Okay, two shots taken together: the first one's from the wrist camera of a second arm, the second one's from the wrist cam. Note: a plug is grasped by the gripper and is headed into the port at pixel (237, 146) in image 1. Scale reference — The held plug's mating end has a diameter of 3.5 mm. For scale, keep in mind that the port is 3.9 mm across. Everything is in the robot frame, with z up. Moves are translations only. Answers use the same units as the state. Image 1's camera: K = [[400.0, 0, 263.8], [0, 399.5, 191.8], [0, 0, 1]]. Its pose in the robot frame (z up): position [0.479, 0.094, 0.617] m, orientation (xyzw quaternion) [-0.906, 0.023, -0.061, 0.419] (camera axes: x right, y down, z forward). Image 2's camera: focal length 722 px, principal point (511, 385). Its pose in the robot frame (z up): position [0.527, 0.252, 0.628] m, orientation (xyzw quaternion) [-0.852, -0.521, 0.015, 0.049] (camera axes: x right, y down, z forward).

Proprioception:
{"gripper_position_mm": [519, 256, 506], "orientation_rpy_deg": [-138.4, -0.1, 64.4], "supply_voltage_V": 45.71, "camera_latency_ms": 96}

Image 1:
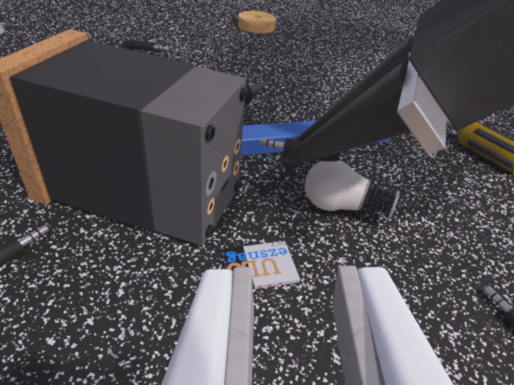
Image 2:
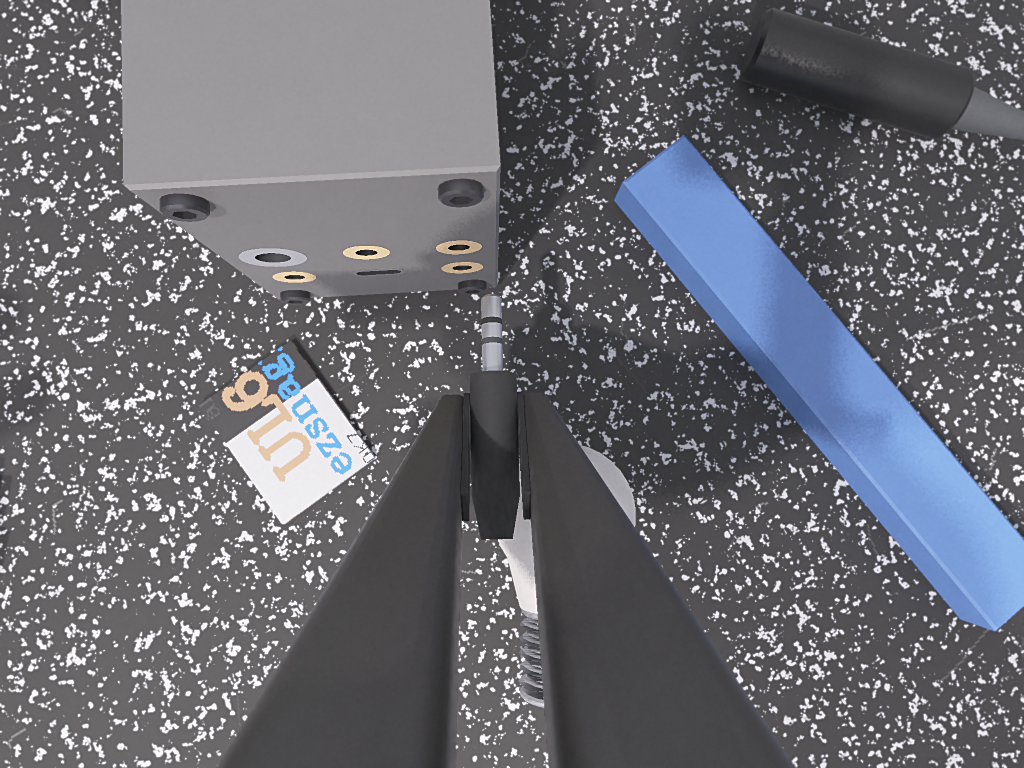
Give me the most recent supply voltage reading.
45.71 V
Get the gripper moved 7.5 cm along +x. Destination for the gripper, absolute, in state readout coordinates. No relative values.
[594, 256, 506]
